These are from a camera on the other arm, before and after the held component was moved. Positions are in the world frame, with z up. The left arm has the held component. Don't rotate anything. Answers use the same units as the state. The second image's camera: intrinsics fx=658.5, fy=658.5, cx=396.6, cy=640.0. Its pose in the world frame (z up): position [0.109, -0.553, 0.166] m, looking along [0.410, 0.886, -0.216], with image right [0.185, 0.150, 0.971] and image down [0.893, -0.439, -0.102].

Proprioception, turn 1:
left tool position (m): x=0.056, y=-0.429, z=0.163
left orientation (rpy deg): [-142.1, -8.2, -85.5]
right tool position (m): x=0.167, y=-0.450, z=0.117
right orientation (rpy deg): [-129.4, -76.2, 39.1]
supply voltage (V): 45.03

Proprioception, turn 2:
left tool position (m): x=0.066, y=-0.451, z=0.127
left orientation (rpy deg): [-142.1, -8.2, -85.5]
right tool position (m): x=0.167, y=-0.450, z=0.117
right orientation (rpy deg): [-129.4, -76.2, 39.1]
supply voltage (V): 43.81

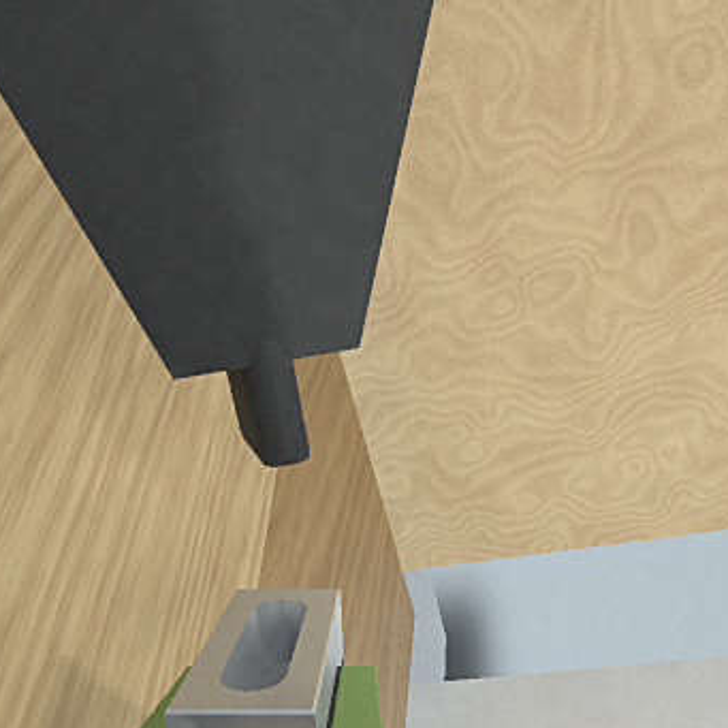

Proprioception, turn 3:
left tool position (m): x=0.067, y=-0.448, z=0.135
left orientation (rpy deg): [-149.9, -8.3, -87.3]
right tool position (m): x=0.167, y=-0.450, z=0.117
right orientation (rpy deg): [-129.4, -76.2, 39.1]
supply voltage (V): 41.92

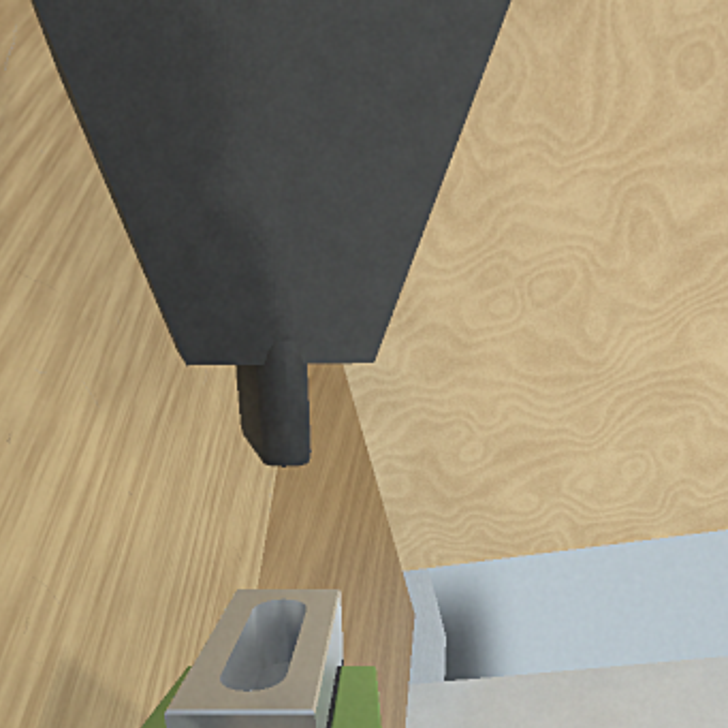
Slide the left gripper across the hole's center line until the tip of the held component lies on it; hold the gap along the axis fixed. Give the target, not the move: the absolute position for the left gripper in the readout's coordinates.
x=0.067, y=-0.459, z=0.135

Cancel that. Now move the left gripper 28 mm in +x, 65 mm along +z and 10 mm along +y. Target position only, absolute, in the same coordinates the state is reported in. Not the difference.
x=0.095, y=-0.438, z=0.200
